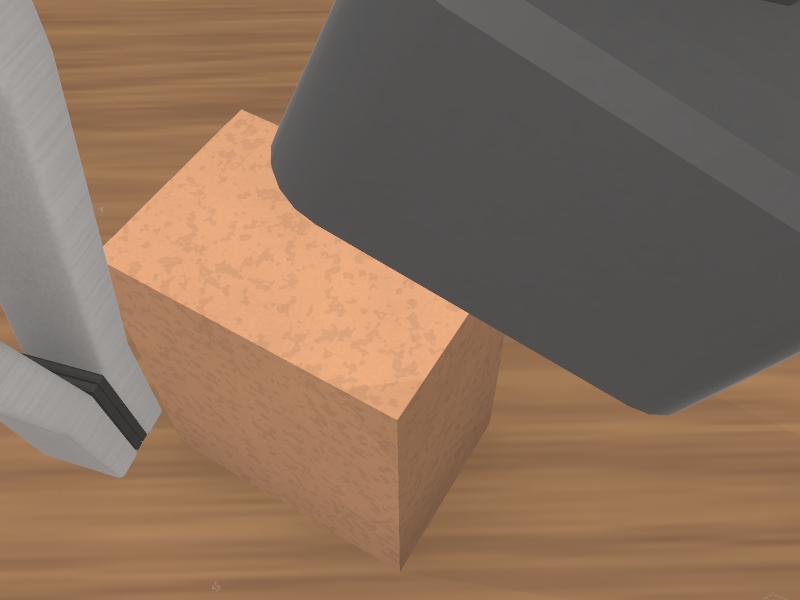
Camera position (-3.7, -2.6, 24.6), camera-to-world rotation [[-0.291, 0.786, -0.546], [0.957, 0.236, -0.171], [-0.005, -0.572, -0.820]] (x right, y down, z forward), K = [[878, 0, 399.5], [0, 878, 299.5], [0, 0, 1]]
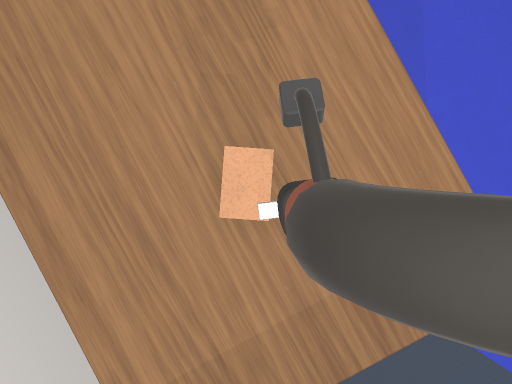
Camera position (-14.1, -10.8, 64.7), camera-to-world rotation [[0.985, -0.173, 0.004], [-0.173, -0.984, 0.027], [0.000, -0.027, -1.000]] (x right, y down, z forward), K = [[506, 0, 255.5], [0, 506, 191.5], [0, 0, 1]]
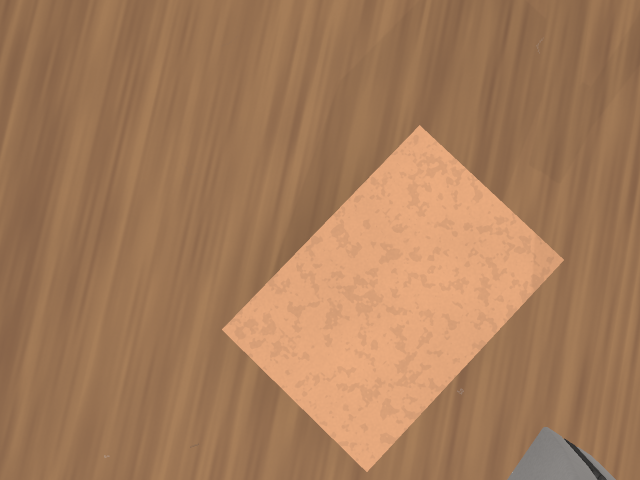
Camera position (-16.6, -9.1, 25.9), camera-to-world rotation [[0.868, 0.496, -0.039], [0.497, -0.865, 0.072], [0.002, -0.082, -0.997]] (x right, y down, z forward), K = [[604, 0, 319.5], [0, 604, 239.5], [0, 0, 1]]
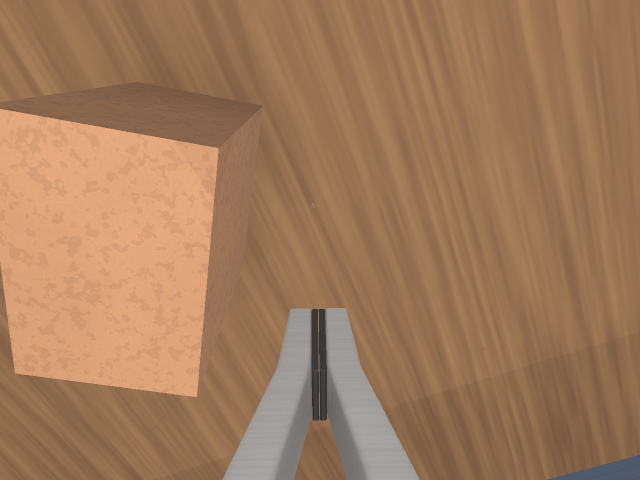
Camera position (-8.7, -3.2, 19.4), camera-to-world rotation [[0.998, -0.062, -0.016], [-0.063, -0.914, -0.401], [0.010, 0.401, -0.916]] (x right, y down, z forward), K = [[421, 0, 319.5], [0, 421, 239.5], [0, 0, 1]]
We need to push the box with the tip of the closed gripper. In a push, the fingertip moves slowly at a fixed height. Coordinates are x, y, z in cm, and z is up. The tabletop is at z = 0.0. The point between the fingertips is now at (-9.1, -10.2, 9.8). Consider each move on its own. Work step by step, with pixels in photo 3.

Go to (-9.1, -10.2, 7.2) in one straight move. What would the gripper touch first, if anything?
Path of the gripper's tip: (549, 470) to (516, 443)
Height above the table: 9.8 cm to 7.2 cm
Nothing is in the way.
Answer: Nothing

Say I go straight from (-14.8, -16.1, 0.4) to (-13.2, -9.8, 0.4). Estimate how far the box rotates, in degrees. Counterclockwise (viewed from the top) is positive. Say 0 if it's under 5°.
Center of mass: (377, 293)
Path: (272, 459) to (380, 344)
Looking along the push, its line passes 1.9 cm right of the center of mass.
Pushing on the right turns it counterclockwise.
Answer: 22
